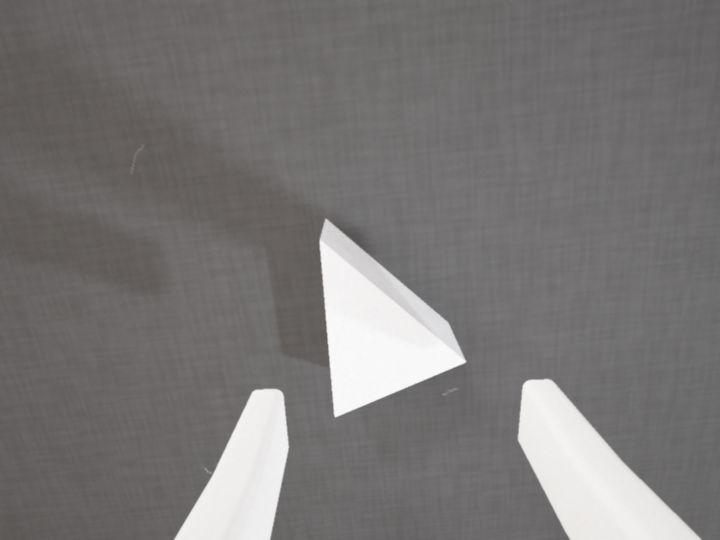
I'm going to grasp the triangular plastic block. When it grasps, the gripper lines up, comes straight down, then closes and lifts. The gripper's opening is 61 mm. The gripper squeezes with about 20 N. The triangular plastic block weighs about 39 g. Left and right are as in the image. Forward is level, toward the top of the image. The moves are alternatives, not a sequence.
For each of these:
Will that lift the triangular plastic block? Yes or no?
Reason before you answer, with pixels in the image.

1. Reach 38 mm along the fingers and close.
Open fingertips: (301, 351) and (482, 344)
Their height above the table: 26 mm
Way in: clear.
The fingers overlap it by 4 mm from their tips.
Width at the pads: 44 mm
Once gripped, the pads press on it head-on.
Weight: about 39 g
Center of mass: (372, 323), 7 mm horizontally from the middle of where it's gripped
The pads can hold that.
Answer: Yes

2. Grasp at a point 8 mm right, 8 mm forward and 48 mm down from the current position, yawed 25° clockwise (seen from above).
Open fingertips: (333, 282) and (490, 343)
Their height above the table: 17 mm
Way in: a finger hits the triangular plastic block at (341, 275).
Answer: No

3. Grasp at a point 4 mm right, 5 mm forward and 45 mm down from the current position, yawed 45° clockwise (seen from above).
Open fingertips: (338, 268) and (463, 376)
Their height above the table: 20 mm
Way in: a finger hits the triangular plastic block at (350, 265).
Answer: No

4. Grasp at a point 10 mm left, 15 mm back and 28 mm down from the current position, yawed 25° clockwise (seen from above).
Open fingertips: (272, 372) and (445, 432)
Their height above the table: 37 mm
Way in: clear.
Between the pads: nothing. They close 6 mm short of it.
Answer: No
